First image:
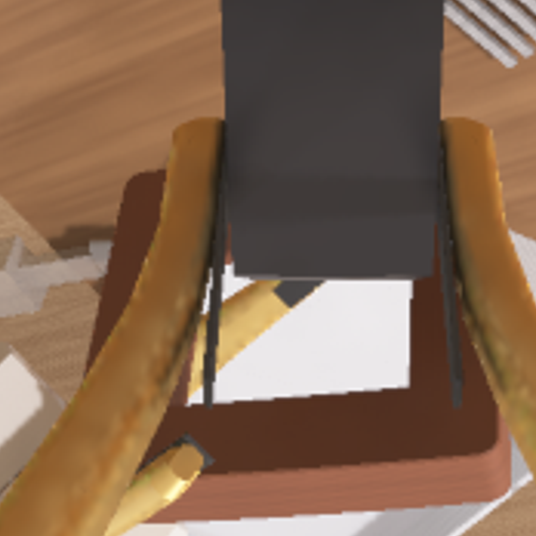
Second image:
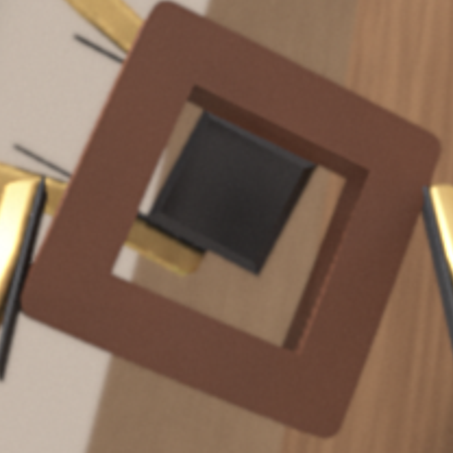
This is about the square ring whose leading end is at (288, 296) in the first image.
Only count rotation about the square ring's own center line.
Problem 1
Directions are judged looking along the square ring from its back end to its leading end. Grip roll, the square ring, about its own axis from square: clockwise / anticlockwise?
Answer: Clockwise
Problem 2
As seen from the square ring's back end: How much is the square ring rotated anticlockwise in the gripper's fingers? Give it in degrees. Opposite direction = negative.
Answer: -22
